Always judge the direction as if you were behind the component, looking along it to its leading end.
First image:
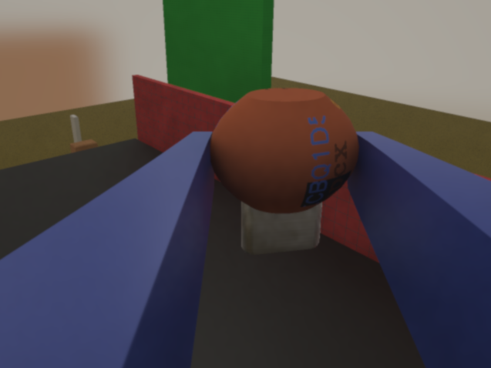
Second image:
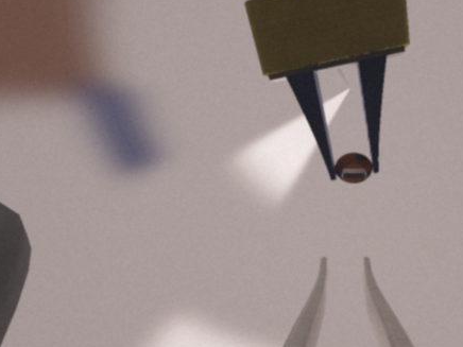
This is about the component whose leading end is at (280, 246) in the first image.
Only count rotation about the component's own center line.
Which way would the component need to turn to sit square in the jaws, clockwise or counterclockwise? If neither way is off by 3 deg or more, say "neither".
Clockwise
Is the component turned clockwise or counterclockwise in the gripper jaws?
Counterclockwise
